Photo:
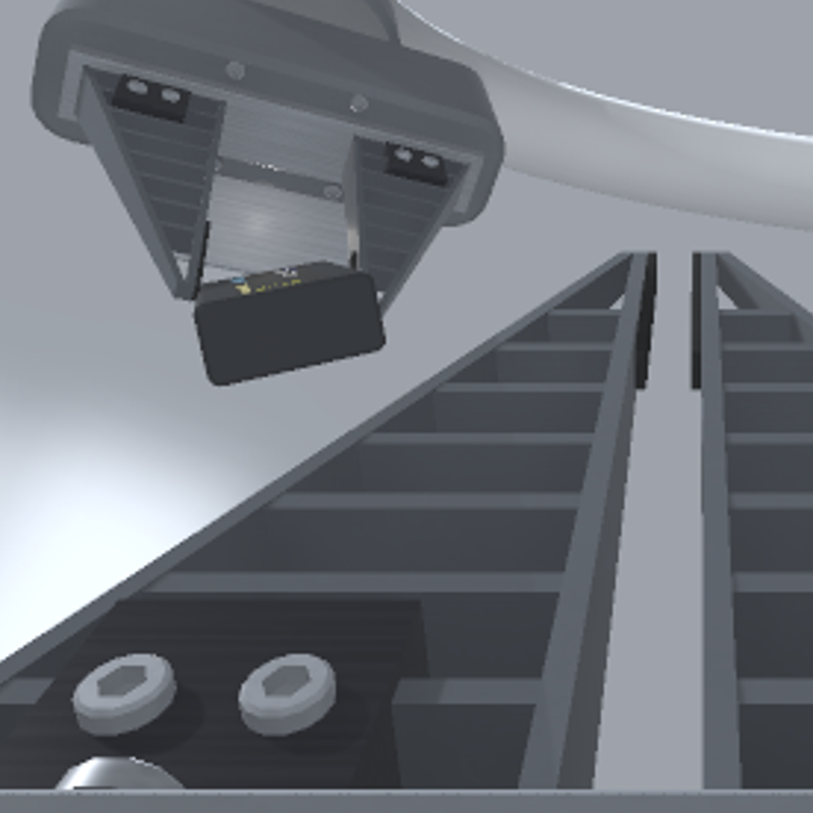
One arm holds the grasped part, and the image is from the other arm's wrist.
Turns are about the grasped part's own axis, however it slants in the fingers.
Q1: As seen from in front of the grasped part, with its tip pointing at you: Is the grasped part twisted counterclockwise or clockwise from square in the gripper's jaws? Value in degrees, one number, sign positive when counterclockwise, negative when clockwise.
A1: 23

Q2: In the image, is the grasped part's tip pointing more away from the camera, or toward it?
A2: toward

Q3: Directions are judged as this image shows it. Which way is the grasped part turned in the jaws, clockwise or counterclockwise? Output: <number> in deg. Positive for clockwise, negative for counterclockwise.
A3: -23

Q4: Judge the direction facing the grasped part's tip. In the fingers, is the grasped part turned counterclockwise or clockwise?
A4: counterclockwise
